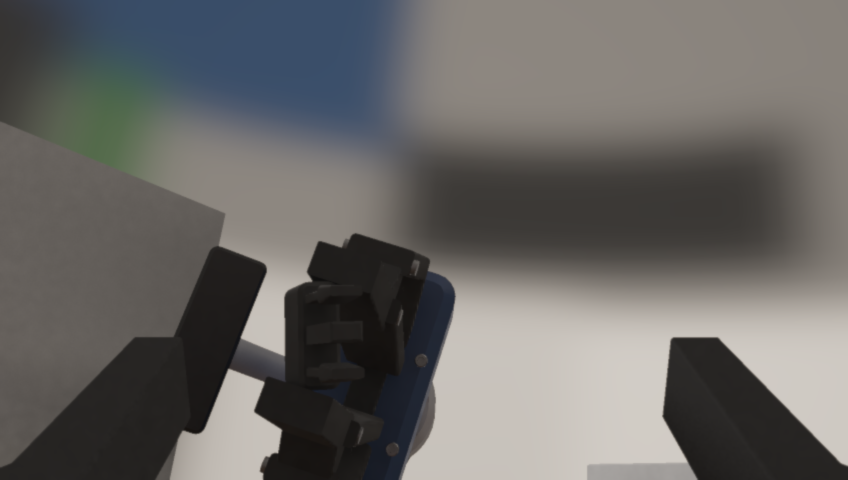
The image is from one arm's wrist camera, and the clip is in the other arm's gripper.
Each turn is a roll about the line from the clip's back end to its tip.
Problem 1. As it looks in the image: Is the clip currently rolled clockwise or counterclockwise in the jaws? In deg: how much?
Counterclockwise, 22°
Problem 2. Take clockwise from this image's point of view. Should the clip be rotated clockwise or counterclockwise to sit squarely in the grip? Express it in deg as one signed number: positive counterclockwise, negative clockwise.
-22
